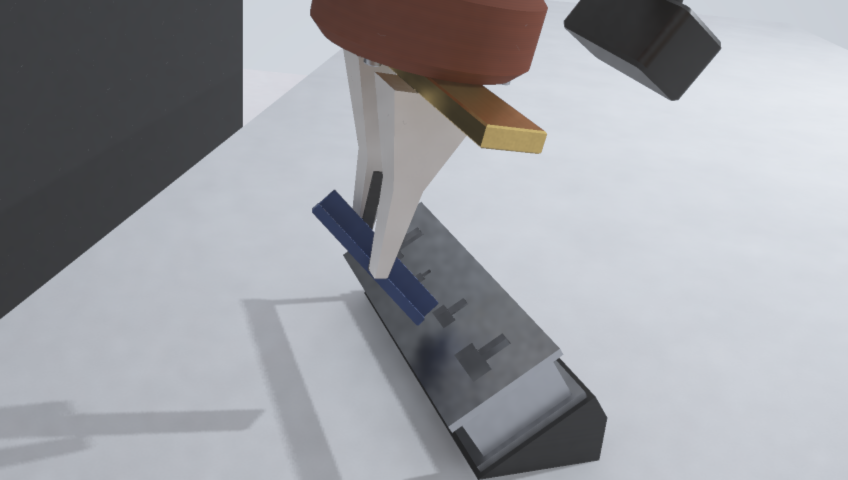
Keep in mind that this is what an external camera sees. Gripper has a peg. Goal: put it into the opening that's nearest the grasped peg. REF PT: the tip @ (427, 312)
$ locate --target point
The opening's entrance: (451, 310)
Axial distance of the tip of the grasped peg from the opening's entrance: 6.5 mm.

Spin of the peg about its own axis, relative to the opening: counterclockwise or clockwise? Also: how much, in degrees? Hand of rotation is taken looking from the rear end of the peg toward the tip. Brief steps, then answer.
Across its tip, its midline runs from (416, 322) to (437, 303)
Matched to the opening, that would run from (416, 322) to (437, 303)
So it's rolled about 0°
Answer: 0°
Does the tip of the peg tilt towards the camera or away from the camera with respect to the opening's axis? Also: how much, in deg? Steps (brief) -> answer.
If it were straight, the peg would be seen about 56° from end-on
It's seen about 76° from end-on
Its rear end leans 76 - 56 = 20° away from the camera, so its tip points towards the camera
Answer: Towards, 20°
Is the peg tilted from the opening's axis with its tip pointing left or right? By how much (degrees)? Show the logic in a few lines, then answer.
Tip at (427, 312)
50 mm back along its center line: (326, 203)
If it were straight, that would be at (352, 200)
The difference has a component of 25.0 px left
At about 3.16 px/mm, that's 25.0 / 3.16 = 7.9 mm
Its rear end leans asin(7.9 / 50) = 9° that way, so its tip points right
Answer: Right, 9°
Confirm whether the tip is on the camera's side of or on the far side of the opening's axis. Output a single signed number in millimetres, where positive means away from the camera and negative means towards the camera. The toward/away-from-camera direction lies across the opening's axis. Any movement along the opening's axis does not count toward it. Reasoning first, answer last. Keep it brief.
Tip at (427, 312), opening at (451, 310)
Gap along the axis ≈ 6.5 mm
Pushed straight in, it lands at (435, 326)
Its miss has a component of 4.1 px towards the camera
Scale that way ≈ 1.69 px/mm
Offset = 4.1 / 1.69 = 2.4 mm
Answer: -2.4
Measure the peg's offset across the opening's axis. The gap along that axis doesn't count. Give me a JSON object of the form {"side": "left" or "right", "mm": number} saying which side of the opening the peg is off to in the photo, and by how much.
{"side": "left", "mm": 7.4}
